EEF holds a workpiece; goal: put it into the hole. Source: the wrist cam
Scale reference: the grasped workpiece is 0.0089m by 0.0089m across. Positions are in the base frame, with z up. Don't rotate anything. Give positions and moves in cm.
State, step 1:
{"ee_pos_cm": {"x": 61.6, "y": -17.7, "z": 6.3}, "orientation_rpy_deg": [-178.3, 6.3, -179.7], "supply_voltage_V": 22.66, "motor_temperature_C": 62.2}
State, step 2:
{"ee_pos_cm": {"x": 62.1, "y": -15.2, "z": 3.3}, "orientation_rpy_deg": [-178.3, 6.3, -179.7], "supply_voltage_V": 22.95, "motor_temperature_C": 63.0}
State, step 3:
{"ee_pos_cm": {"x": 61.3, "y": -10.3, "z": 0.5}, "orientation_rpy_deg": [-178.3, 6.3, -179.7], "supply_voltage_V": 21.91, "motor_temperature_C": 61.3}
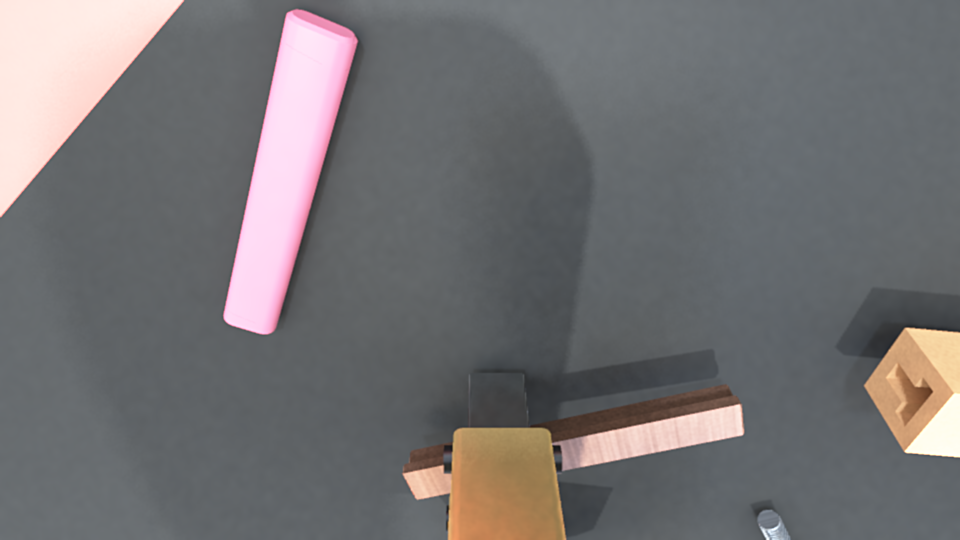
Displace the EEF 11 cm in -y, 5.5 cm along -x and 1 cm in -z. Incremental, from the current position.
{"x": -5.5, "y": -11.0, "z": -1.0}
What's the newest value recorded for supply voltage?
21.91 V
